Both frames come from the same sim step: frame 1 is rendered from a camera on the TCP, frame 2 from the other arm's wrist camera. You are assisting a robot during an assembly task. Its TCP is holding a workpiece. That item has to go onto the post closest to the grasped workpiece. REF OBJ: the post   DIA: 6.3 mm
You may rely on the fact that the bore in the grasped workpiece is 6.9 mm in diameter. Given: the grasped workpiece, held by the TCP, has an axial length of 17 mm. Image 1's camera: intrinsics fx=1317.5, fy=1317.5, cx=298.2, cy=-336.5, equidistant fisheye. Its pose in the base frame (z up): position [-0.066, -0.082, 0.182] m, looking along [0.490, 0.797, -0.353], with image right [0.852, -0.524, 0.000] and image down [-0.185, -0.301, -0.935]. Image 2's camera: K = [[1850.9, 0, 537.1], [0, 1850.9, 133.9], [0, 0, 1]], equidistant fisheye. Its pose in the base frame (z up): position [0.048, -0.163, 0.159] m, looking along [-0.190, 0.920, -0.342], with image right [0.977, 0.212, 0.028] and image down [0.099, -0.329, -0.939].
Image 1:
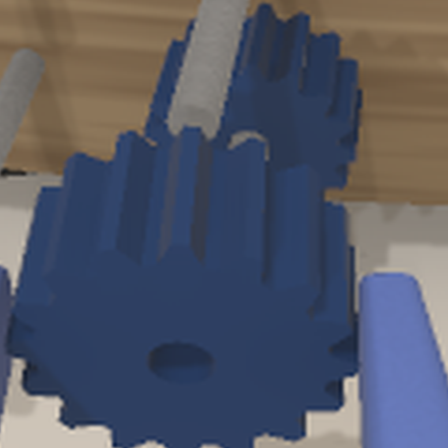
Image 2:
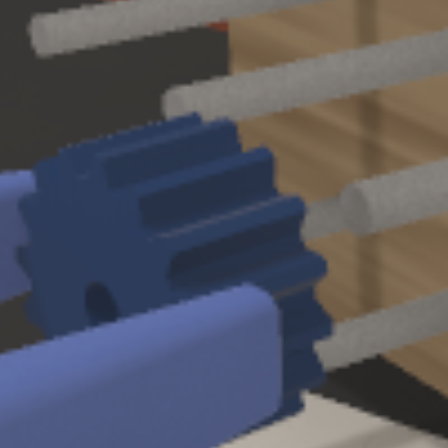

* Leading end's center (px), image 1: (191, 245)
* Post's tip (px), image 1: (192, 124)
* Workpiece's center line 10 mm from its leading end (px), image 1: (185, 311)
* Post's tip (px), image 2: (355, 210)
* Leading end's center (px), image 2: (230, 268)
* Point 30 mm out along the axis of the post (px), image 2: (130, 271)
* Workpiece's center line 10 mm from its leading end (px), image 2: (157, 293)
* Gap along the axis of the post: 19.1 mm
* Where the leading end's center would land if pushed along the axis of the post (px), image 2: (370, 229)
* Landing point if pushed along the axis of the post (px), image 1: (218, 135)

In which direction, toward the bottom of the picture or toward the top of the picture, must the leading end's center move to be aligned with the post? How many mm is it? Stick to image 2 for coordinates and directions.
2.6 mm up

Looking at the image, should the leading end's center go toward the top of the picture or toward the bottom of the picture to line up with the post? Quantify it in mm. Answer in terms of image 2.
2.6 mm up

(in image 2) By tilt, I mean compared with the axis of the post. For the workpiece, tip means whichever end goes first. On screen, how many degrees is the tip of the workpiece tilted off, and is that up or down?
3°, up

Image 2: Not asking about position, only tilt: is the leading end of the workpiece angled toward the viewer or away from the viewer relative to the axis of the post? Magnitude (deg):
5° away

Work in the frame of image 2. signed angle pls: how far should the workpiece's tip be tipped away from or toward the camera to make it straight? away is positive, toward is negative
-5°

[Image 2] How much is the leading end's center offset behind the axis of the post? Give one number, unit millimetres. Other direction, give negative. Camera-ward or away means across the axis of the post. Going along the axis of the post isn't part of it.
-2.1

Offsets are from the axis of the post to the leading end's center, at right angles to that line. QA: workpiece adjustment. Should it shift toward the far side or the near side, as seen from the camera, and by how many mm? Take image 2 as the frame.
Far side, 2.1 mm

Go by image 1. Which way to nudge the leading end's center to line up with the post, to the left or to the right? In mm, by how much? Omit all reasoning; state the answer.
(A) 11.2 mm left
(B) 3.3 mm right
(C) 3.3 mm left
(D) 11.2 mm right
C

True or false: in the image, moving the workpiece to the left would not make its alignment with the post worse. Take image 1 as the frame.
True
